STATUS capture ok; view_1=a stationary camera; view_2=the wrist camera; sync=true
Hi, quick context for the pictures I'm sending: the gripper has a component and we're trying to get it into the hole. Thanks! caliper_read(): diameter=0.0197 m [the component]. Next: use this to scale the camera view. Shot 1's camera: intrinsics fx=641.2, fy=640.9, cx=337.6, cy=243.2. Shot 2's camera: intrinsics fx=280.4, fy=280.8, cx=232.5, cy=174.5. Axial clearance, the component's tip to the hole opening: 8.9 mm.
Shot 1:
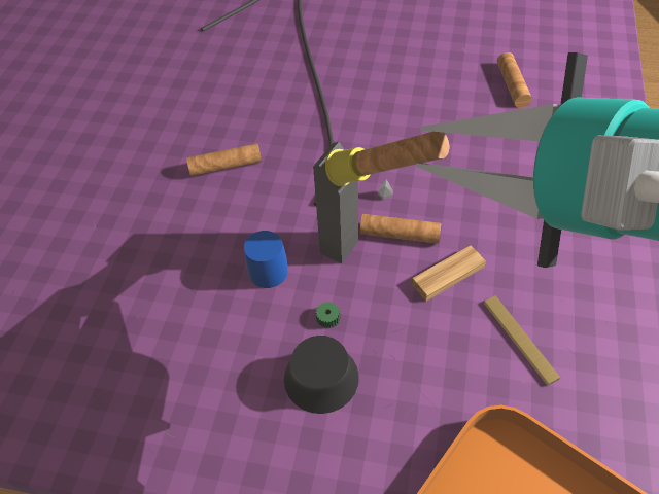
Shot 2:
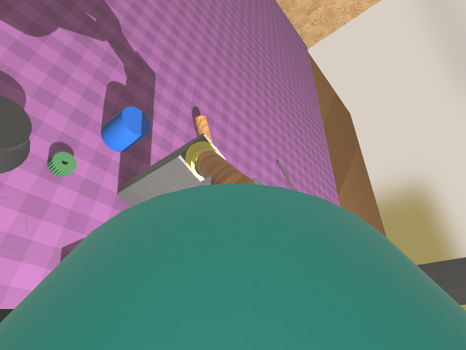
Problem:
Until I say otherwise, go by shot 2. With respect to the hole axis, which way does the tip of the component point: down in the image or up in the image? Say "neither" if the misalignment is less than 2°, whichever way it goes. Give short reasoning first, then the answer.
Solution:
Tip at (208, 163)
50 mm back along its center line: (225, 180)
If it were straight, that would be at (222, 182)
The difference has a component of 1.9 px up in the image
At about 1.58 px/mm, that's 1.9 / 1.58 = 1.2 mm
Its tail end leans asin(1.2 / 50) = 1° that way, so its tip points down in the image
=> neither
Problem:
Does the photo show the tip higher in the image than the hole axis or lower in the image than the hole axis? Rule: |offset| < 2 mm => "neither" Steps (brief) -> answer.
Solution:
Tip at (208, 163), hole at (207, 165)
Gap along the axis ≈ 8.9 mm
Pushed straight in, it lands at (207, 160)
Its miss has a component of 4.7 px up in the image
Scale that way ≈ 1.22 px/mm
Offset = 4.7 / 1.22 = 3.9 mm
=> higher
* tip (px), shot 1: (365, 162)
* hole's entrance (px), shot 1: (360, 163)
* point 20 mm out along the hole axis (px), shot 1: (379, 160)
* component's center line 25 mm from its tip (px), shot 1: (388, 156)
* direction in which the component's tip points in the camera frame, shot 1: [-0.65, 0.07, 0.76]
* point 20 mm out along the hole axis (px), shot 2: (211, 171)
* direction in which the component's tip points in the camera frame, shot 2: [-0.28, -0.25, 0.93]
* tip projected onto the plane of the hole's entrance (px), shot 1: (357, 163)
